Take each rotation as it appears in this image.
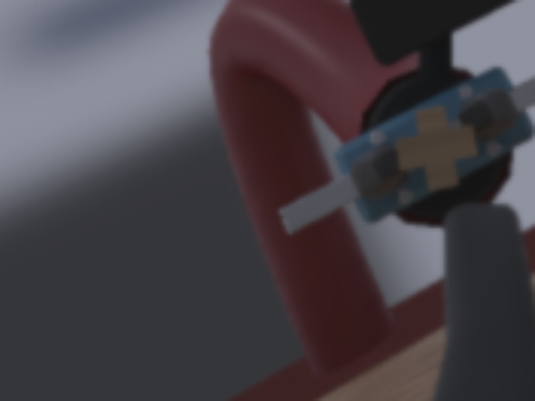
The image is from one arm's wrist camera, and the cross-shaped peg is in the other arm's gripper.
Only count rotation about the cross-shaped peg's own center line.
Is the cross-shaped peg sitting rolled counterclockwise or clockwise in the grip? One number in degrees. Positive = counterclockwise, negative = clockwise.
-16
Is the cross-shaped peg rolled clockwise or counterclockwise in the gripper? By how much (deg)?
16° clockwise
